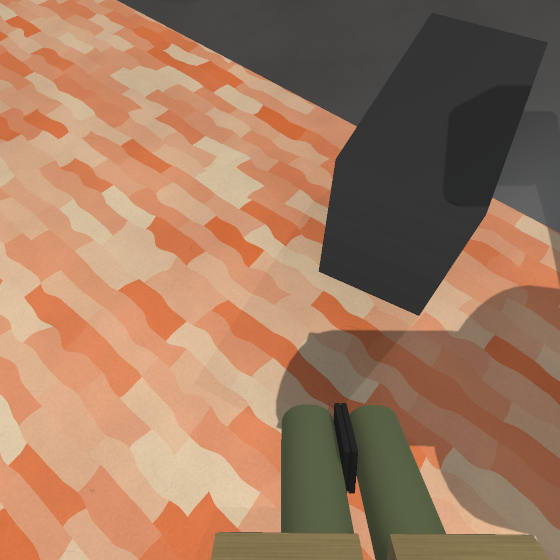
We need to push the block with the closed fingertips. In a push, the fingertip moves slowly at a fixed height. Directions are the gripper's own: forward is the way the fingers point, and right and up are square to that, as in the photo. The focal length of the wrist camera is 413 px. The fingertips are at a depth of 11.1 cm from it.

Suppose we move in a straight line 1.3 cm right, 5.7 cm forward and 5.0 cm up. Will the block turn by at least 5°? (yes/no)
yes
